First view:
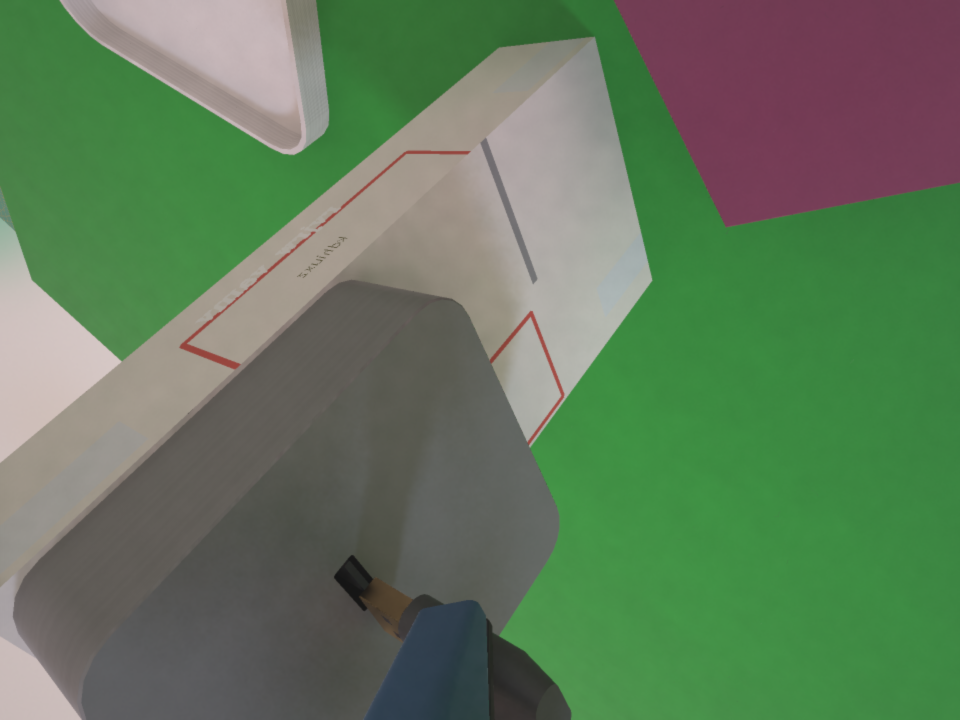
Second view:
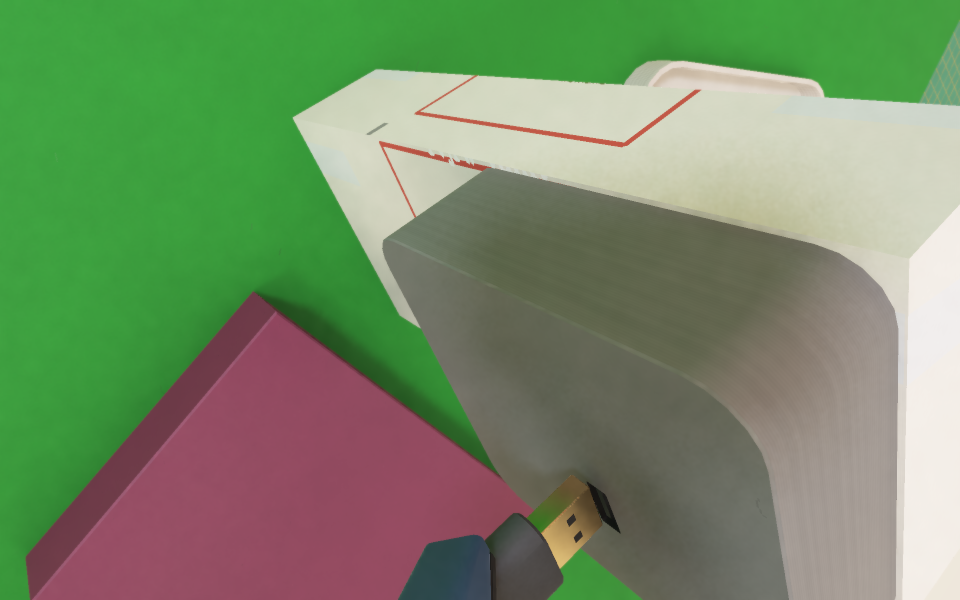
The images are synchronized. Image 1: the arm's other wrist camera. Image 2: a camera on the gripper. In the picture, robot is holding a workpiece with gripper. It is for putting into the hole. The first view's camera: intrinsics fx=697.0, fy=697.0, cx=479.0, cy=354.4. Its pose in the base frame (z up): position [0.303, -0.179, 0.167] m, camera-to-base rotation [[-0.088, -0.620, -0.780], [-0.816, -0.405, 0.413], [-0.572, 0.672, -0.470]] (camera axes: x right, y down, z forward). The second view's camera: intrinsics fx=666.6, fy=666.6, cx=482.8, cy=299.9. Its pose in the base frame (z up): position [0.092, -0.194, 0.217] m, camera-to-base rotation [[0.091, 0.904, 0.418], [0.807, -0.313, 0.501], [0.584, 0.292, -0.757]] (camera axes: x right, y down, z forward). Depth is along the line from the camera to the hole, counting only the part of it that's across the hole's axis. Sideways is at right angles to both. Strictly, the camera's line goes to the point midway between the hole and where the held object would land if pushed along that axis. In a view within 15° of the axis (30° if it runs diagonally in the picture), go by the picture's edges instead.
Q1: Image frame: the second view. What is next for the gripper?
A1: Turn the workpiece 3 deg anticlockwise, as seen from its tail end. Shift the workpiece 3.0 mm to the right and 4.5 mm further from the camera. Then push it straight in.

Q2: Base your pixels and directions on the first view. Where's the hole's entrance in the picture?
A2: [358, 583]

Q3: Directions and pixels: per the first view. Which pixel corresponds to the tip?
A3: [379, 604]

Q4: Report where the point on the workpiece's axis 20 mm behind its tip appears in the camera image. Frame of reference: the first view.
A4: [459, 655]

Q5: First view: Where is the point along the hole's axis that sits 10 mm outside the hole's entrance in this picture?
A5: [395, 607]

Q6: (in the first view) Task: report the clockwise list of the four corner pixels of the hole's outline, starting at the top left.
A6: [352, 553], [382, 589], [364, 612], [332, 576]

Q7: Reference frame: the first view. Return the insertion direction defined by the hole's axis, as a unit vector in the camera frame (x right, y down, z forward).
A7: [-0.75, -0.19, 0.63]

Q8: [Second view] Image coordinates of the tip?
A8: [587, 499]

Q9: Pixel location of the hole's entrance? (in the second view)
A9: [603, 507]

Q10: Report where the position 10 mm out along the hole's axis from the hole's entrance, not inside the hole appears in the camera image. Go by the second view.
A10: [566, 545]

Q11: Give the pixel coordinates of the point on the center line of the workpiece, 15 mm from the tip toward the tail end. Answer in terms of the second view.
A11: [528, 558]

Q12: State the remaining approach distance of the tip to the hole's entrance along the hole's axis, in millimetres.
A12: 2.4 mm

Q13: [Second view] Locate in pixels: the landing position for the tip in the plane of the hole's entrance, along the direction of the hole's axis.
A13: [596, 490]

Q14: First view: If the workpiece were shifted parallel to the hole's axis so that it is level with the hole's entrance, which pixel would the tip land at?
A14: [371, 598]
